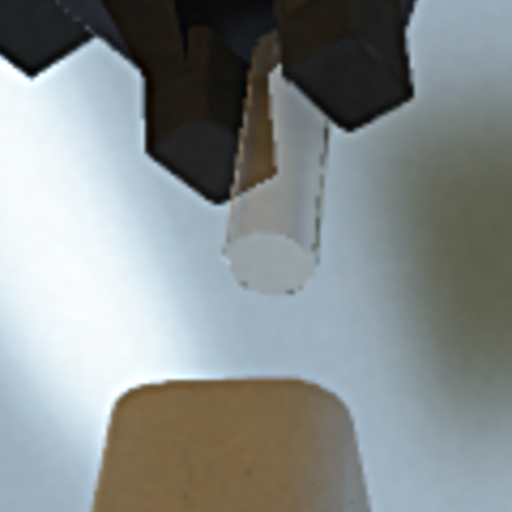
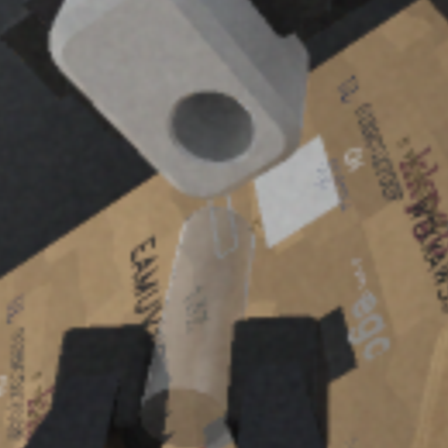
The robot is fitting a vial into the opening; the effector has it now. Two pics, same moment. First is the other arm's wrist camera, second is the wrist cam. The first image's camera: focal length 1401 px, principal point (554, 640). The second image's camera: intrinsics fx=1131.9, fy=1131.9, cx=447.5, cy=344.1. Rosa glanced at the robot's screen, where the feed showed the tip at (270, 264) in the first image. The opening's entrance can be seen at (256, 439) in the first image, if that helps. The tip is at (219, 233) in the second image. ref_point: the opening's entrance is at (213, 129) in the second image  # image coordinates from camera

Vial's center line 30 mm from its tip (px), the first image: (290, 93)
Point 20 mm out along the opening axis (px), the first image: (272, 304)
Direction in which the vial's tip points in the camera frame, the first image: [0.03, 0.84, -0.55]
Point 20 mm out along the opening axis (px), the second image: (196, 207)
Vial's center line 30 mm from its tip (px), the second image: (191, 384)
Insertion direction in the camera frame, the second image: [-0.04, -0.68, 0.74]
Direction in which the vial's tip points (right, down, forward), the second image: [-0.04, -0.68, 0.74]
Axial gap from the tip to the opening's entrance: 21.4 mm
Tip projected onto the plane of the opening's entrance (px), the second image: (234, 149)
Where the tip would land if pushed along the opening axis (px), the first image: (252, 410)
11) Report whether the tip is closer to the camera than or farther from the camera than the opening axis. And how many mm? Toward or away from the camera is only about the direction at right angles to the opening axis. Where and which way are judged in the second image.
Farther, 2.6 mm
